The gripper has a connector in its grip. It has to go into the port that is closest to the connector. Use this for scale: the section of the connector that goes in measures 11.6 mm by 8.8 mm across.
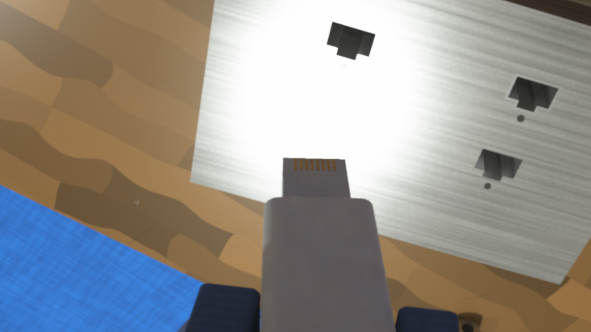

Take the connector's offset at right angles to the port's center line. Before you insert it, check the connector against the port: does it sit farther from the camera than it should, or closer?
Closer

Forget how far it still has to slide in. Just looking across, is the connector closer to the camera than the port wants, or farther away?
closer

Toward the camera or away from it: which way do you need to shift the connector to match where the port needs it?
Away

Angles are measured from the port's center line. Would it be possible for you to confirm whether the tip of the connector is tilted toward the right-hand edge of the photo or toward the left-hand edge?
It is tilted toward the left-hand edge.

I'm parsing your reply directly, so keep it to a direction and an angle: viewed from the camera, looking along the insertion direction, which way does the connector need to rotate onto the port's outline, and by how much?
clockwise 8.4°

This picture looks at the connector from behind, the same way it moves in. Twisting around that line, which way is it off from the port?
Counterclockwise.

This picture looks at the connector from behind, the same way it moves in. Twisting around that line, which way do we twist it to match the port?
Clockwise.
